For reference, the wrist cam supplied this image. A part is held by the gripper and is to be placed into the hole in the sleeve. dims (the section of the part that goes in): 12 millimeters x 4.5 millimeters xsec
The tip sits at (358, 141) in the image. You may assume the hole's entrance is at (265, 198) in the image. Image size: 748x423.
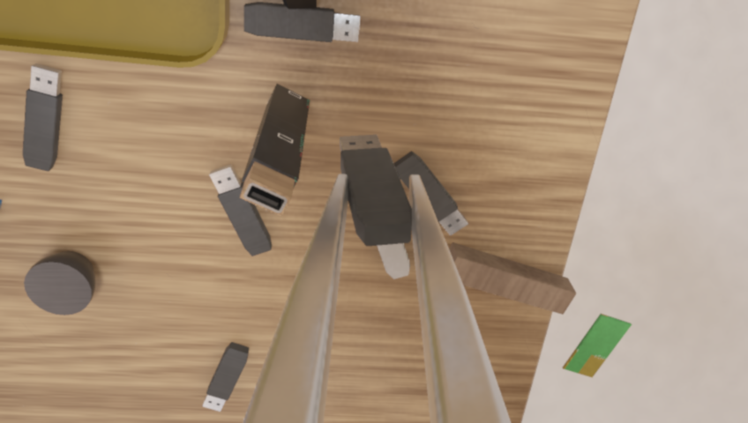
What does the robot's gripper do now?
Swing the part's back end 7 degrees to the left and 3 degrees toward the viewer, pivoting on its tip. Turn it 29 degrees clockwise, as seen from its back end. Shift the part 28 mm to the left and 28 mm away from the viewer. Then slide it straight in.
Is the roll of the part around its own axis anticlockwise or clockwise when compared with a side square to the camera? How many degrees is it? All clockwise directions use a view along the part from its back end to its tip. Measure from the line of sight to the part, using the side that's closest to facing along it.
16 degrees clockwise
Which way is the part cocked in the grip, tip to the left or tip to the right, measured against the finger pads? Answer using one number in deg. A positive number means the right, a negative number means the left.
-10
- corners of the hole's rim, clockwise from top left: (251, 184), (285, 200), (279, 211), (246, 196)
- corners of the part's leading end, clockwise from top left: (339, 136), (377, 134), (377, 146), (339, 149)
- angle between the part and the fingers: 12 degrees
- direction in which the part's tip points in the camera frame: [-0.16, -0.53, 0.83]
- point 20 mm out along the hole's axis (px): (258, 226)
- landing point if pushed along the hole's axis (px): (357, 131)
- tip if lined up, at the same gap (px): (262, 209)
